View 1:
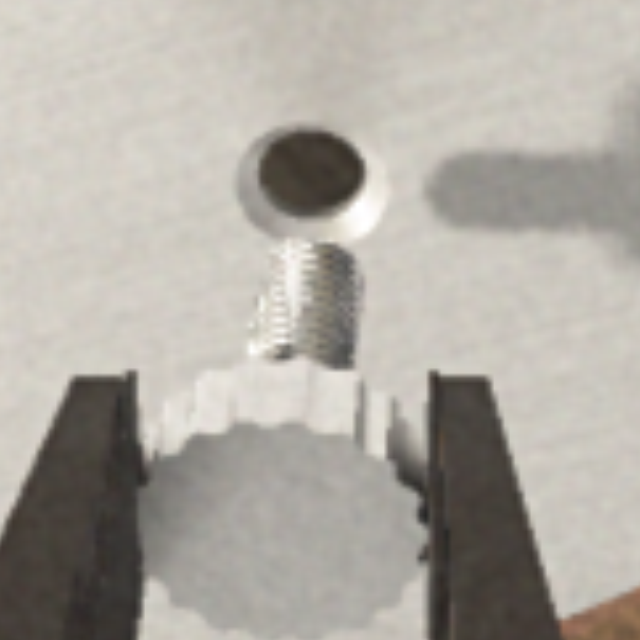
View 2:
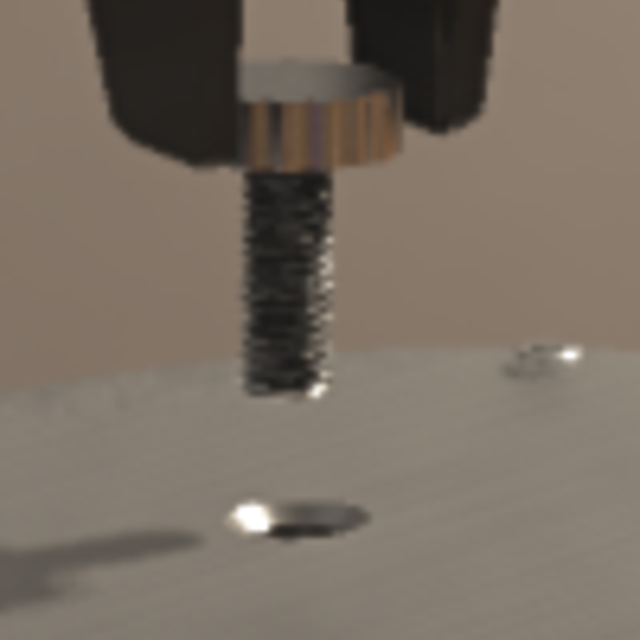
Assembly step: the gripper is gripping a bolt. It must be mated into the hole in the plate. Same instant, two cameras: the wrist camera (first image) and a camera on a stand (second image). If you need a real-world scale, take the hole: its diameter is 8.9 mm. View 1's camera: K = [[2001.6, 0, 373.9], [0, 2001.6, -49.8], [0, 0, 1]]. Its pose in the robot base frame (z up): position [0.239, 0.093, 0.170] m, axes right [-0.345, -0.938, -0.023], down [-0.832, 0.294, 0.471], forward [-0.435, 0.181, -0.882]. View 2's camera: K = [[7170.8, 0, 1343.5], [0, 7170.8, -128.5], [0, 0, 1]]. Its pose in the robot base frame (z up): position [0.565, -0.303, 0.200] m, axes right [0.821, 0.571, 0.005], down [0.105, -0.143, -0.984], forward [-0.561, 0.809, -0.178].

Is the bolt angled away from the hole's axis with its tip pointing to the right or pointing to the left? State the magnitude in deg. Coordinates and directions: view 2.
left, 2°

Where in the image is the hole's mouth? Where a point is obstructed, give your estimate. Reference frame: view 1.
[311, 186]

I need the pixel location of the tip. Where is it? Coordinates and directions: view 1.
[313, 277]

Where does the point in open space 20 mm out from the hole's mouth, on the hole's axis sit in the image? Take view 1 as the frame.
[297, 347]

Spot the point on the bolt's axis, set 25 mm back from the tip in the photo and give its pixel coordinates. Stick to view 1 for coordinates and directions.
[281, 515]

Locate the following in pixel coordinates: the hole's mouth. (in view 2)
[297, 519]

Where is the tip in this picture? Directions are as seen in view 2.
[285, 389]

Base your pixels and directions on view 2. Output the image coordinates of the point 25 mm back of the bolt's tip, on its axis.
[288, 100]

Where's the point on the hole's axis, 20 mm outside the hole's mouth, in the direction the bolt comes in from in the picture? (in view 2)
[292, 291]

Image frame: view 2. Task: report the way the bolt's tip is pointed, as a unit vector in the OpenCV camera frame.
[-0.03, 0.99, 0.16]

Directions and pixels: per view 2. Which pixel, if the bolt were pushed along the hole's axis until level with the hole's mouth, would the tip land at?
[288, 520]

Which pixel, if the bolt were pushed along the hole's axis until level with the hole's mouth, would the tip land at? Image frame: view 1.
[320, 189]
